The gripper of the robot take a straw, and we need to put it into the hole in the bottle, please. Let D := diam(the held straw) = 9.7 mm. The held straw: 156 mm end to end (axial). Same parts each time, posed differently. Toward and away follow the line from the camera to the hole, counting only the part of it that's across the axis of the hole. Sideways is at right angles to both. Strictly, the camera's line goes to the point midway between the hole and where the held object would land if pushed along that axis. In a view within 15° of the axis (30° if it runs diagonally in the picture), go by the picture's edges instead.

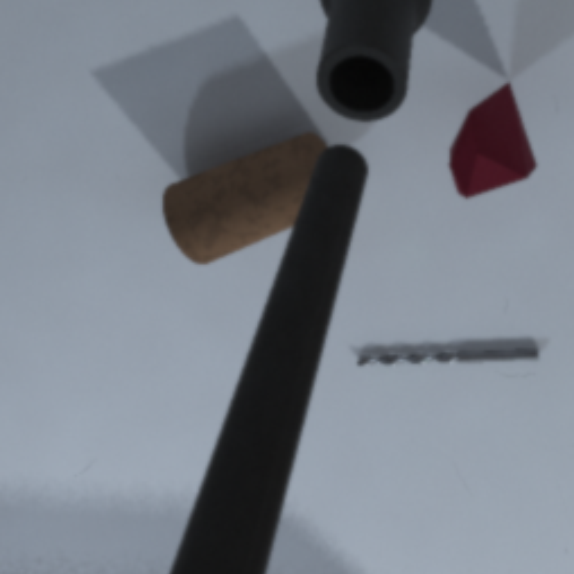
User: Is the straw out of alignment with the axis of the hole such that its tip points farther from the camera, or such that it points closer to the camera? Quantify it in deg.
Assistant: 13 degrees farther
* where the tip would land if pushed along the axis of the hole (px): [356, 77]

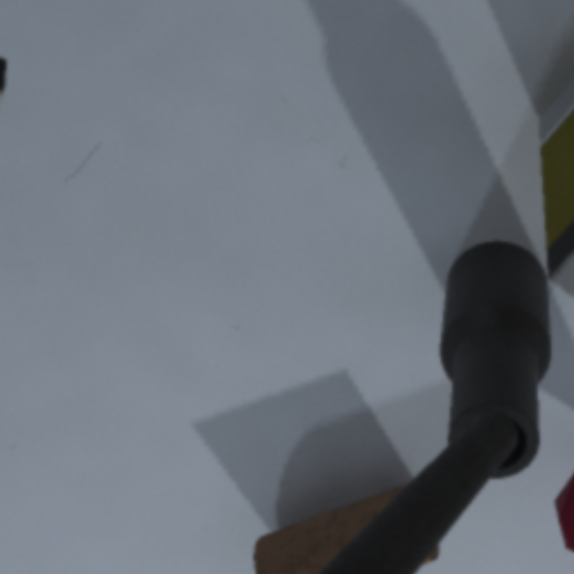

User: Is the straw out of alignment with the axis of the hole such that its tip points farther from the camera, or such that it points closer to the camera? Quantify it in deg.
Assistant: 20 degrees farther
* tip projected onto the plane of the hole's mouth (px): [493, 424]

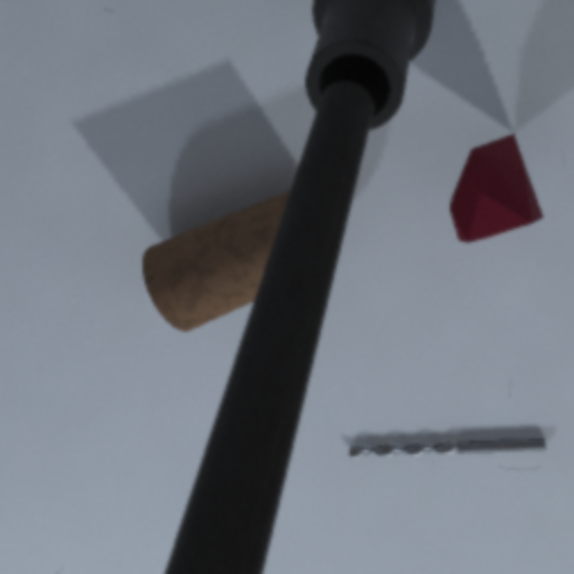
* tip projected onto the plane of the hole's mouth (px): [353, 79]

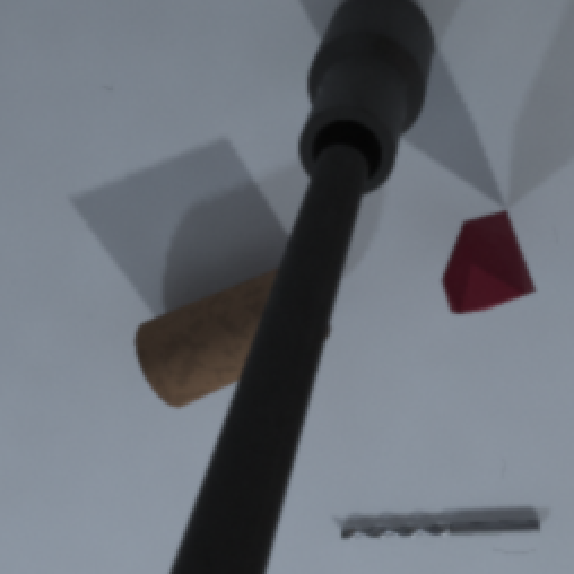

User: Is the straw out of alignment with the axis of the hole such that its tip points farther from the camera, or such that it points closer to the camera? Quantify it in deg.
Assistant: 0 degrees
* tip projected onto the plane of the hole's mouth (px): [346, 152]

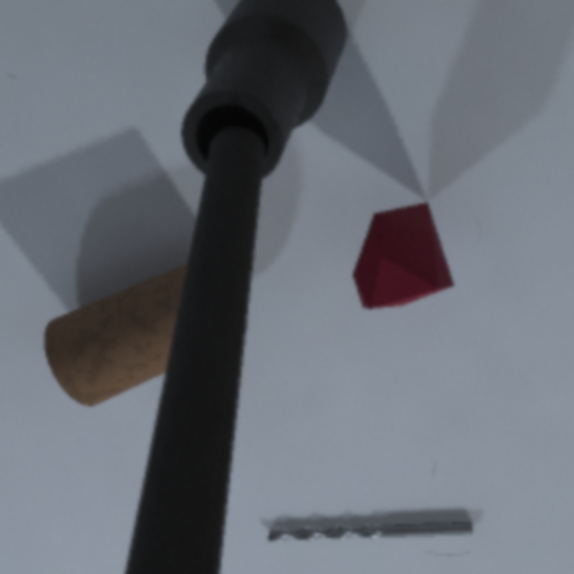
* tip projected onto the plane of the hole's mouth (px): [239, 149]

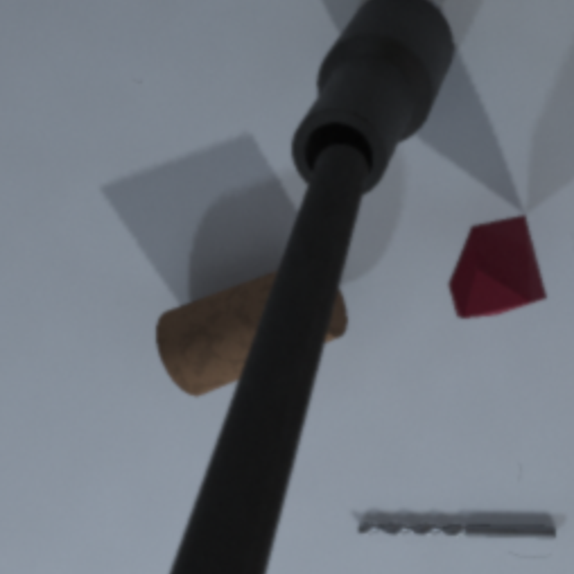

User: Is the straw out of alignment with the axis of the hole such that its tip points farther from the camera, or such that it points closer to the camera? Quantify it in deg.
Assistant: 3 degrees farther
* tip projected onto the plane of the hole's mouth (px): [351, 151]

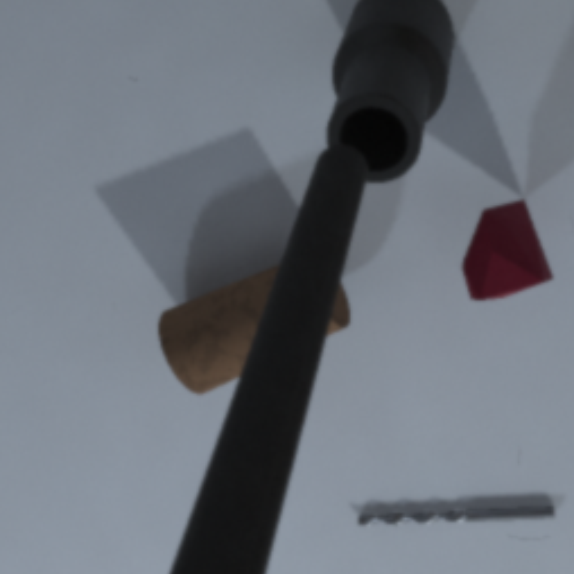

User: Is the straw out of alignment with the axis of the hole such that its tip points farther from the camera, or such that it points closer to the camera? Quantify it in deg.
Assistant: 0 degrees
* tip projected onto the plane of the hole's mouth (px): [350, 141]

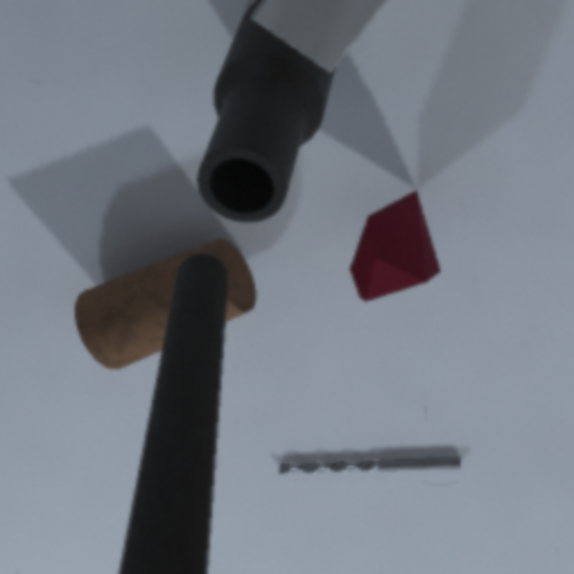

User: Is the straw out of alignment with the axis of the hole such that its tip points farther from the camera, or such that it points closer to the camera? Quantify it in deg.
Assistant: 19 degrees farther
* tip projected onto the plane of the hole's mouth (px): [230, 195]
